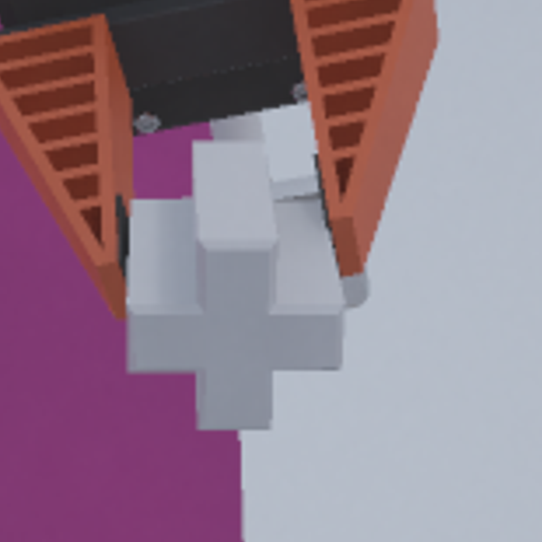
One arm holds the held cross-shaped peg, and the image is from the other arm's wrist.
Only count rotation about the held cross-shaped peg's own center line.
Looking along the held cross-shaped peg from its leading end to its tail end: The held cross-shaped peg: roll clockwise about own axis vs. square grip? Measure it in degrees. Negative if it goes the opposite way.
+13
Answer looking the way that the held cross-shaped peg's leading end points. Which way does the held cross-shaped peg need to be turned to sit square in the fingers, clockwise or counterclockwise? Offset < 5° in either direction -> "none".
clockwise
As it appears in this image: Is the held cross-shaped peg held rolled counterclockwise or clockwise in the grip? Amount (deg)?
clockwise, 13°
